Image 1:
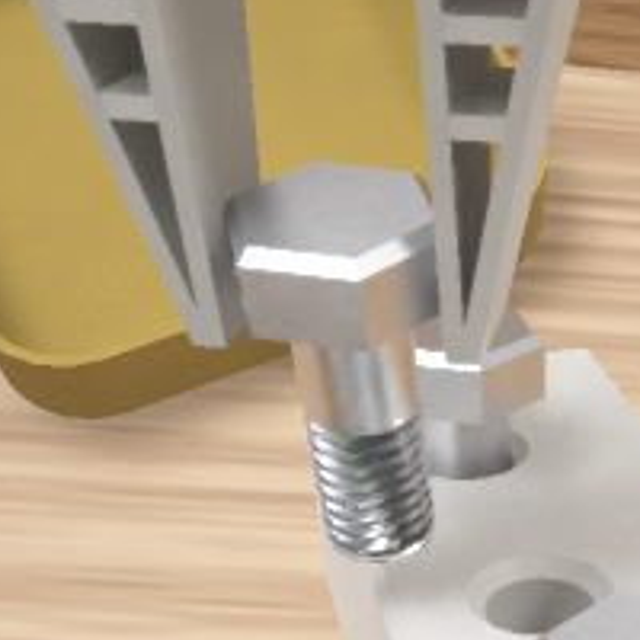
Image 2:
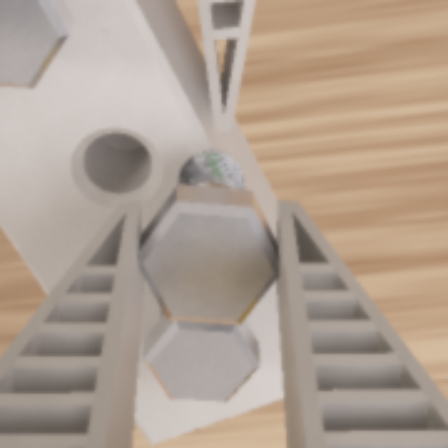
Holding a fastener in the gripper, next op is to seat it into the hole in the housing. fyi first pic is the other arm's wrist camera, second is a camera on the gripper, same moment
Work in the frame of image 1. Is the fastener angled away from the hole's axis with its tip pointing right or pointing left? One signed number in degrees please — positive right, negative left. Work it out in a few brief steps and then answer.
Tip at (381, 530)
30 mm back along its center line: (343, 272)
If it were straight, that would be at (354, 251)
The difference has a component of 10.1 px left
At about 10.97 px/mm, that's 10.1 / 10.97 = 0.9 mm
Its back end leans asin(0.9 / 30) = 2° that way, so its tip points right
Answer: 2
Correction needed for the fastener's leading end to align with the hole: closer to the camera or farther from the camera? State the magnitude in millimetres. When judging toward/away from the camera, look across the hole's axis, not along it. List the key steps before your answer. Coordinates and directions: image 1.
Image 1: tip at (381, 530), hole at (540, 593)
Image 2: tip at (211, 180), hole at (116, 169)
Let g be the gap along the axis, d the offset away from image 1's camera, and s the offset to the right in image 1
s ≈ -16.8 mm
In image 1 it looks 6.9 mm out along the axis: 0.84 g + 0.54 d + 0.04 s = 6.9
In image 2 it looks -0.7 mm out along the axis: 0.48 g + 0.8 d + 0.37 s = -0.7
Solving: g = 7.5 mm, d = 2.4 mm
Answer: Closer, 2.4 mm
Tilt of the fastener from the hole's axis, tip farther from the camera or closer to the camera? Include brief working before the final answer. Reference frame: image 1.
If it were straight, the fastener would be seen about 60° from end-on
It's seen about 51° from end-on
Its back end leans 60 - 51 = 9° closer to the camera, so its tip points farther from the camera
Answer: Farther
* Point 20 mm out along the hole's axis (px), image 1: (538, 427)
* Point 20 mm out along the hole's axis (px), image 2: (107, 226)
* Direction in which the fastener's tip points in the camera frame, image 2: [-0.01, -0.42, 0.91]
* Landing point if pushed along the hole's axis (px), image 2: (211, 160)
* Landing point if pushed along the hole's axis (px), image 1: (386, 588)
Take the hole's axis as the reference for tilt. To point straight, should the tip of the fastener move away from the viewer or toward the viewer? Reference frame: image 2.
toward
